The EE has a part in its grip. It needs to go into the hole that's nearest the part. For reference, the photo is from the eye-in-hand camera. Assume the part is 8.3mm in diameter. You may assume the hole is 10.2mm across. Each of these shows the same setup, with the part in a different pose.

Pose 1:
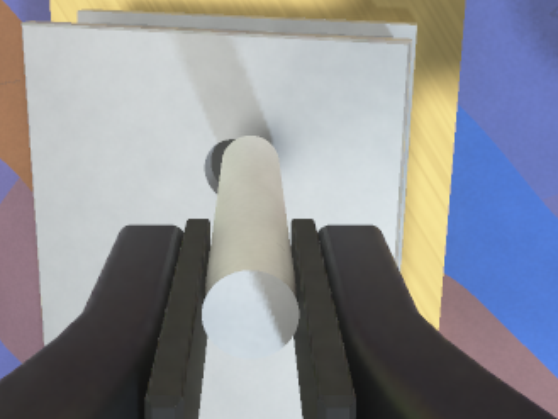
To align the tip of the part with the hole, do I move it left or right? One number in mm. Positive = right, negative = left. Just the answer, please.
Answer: -3.4
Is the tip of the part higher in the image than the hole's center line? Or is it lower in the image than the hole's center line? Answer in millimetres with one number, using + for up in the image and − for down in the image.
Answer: +2.9
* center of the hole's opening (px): (236, 171)

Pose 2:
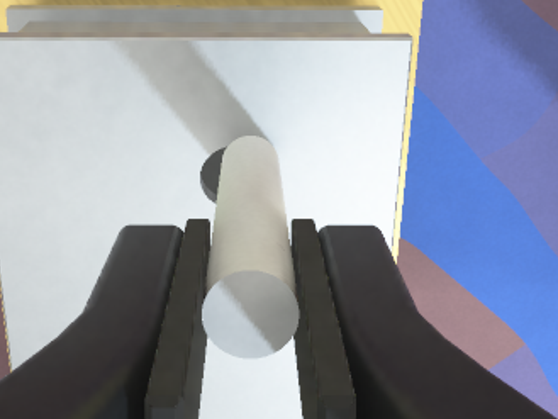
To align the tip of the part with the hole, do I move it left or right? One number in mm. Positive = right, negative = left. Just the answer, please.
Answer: -2.5
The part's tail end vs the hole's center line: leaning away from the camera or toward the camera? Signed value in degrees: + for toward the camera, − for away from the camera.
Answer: +8
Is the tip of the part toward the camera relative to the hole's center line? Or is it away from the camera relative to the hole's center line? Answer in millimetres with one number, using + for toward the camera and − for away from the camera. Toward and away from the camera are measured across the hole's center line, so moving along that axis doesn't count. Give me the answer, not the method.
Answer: +2.4
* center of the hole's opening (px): (234, 177)

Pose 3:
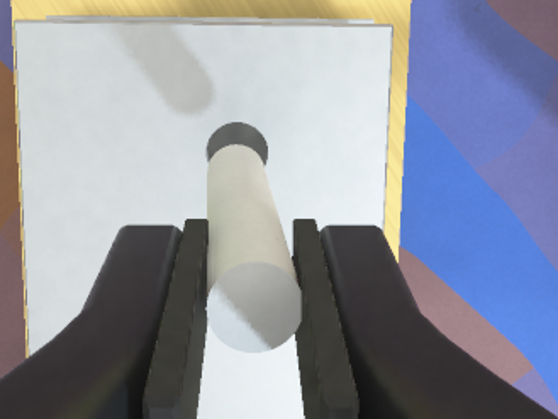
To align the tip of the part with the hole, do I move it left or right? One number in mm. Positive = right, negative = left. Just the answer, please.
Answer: -0.1
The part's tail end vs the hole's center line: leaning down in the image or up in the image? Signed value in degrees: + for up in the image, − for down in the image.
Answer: 0
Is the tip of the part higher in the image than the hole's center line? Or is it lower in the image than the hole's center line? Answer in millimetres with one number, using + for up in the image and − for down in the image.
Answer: +0.2
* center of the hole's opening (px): (237, 152)

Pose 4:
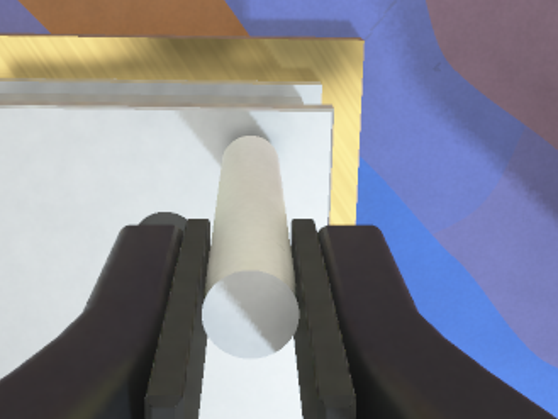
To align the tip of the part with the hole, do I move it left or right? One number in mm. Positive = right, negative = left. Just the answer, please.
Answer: -10.4
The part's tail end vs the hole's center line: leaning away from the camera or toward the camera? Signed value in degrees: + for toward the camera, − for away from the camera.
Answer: 0
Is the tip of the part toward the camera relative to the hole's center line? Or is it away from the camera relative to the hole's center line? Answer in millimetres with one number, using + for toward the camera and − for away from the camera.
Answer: +15.2
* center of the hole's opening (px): (165, 243)

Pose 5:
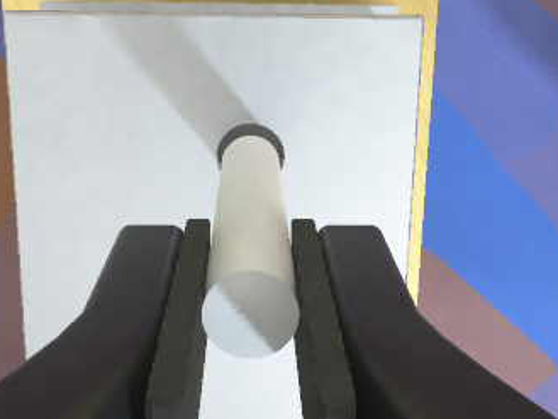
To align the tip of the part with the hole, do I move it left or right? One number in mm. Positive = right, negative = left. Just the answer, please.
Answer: 0.0
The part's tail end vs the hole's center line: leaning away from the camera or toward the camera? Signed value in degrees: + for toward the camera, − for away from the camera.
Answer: 0
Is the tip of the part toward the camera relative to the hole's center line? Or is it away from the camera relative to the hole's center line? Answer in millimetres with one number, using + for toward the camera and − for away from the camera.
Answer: 0.0
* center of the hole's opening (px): (250, 156)

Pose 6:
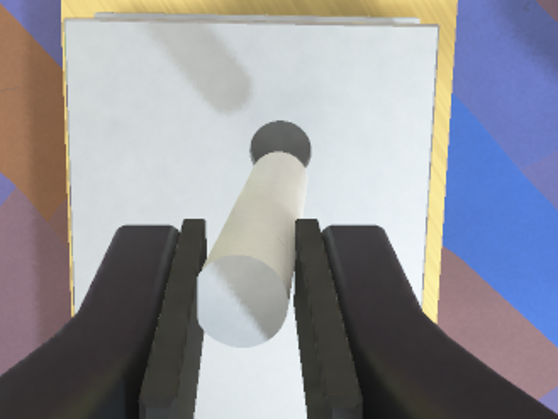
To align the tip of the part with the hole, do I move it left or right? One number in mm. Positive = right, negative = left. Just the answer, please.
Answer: -0.1
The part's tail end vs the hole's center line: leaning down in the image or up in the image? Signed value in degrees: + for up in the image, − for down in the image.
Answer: +2
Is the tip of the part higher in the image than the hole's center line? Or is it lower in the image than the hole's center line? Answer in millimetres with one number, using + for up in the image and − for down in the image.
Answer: -0.8
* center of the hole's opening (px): (280, 150)

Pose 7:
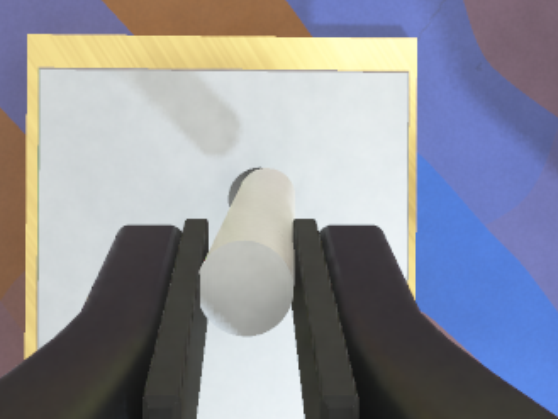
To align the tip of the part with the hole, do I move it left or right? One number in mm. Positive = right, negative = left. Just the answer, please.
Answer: -0.3
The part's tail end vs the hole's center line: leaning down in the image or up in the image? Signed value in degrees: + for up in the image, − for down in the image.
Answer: -3
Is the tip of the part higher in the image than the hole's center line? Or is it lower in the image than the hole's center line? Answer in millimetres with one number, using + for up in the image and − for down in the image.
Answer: +2.0
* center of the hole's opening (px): (259, 198)

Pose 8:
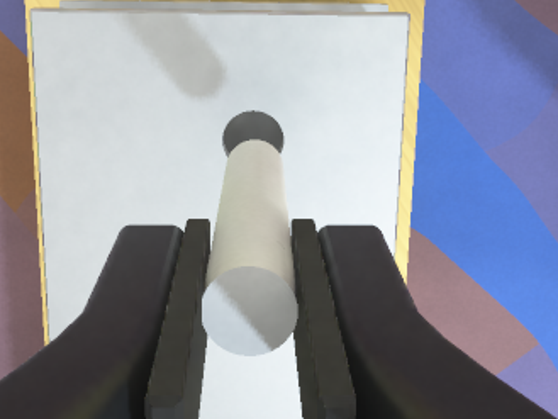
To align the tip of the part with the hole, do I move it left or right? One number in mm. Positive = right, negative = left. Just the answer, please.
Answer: -0.2
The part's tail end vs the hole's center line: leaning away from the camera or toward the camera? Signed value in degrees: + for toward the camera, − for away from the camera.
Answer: +1
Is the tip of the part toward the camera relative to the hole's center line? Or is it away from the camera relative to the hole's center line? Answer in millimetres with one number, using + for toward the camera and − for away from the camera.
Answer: 0.0
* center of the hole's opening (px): (253, 140)
